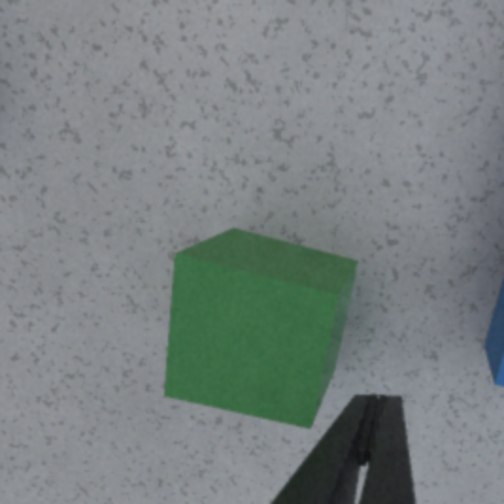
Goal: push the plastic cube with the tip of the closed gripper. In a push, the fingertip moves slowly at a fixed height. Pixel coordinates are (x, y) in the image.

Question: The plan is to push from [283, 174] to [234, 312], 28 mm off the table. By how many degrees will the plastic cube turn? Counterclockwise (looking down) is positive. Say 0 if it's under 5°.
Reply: 19
